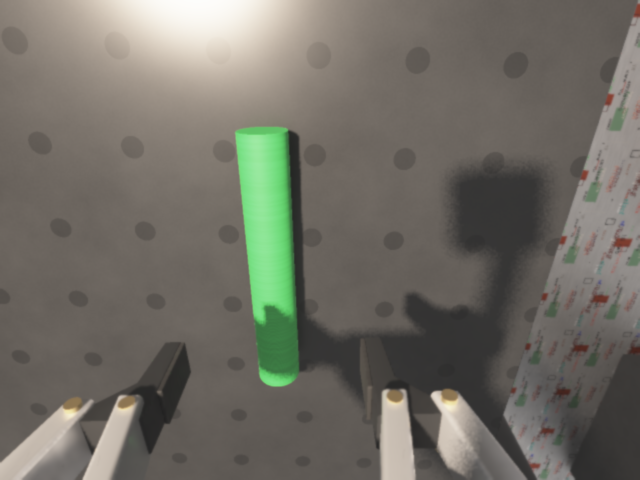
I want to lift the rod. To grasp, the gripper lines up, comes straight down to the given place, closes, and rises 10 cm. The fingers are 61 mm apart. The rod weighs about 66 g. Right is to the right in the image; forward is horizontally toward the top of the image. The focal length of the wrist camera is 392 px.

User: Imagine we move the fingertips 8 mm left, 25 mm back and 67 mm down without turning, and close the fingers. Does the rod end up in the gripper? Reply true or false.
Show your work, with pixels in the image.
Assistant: Open fingertips: (218, 308) and (331, 305)
Their height above the table: 29 mm
Way in: clear.
Between the pads: nothing. They close 3 mm short of it.
Answer: false
